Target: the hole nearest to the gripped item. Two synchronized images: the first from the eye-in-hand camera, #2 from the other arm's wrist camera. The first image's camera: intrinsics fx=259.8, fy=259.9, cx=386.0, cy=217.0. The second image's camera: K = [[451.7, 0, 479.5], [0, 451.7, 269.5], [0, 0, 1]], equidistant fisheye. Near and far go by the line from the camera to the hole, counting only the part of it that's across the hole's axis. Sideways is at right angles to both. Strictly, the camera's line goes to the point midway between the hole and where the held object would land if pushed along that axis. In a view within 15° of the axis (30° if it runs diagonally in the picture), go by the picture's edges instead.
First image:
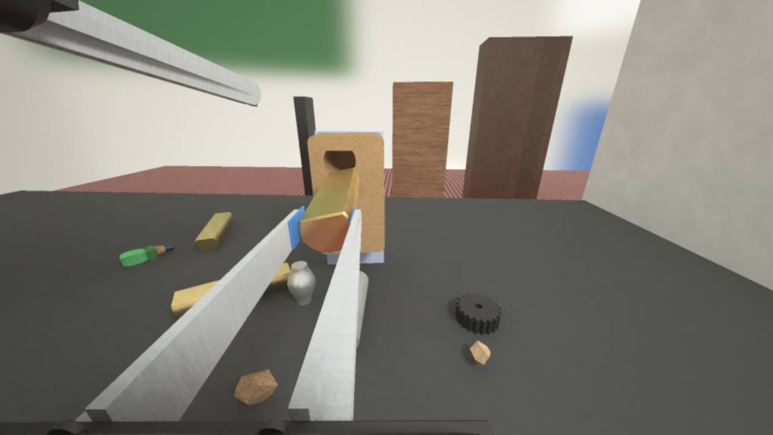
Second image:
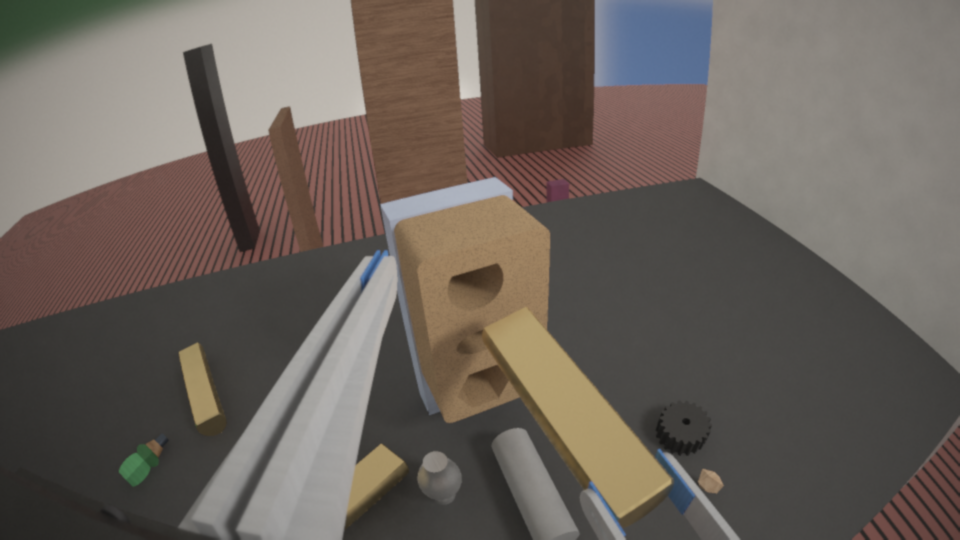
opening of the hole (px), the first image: (339, 160)
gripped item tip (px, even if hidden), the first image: (343, 178)
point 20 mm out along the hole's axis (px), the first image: (337, 164)
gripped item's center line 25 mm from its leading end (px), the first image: (341, 184)
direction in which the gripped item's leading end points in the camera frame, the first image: [-0.07, -0.38, 0.92]
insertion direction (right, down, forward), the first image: [-0.06, -0.37, 0.93]
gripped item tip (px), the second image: (507, 327)
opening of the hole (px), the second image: (476, 285)
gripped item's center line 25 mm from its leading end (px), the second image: (528, 355)
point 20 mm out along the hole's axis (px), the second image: (490, 304)
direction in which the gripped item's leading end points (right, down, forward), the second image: [-0.40, -0.50, 0.76]
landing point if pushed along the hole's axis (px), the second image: (486, 300)
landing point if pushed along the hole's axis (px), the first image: (345, 172)
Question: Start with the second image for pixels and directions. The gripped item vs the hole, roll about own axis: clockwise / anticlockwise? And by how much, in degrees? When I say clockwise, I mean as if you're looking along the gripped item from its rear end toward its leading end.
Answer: 11° anticlockwise
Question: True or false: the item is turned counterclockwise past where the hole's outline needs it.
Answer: True
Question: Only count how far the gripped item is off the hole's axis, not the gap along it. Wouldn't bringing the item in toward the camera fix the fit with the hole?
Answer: Yes
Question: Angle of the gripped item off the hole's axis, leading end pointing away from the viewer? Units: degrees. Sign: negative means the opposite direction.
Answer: -1
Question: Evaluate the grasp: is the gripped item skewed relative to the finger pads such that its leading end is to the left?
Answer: yes
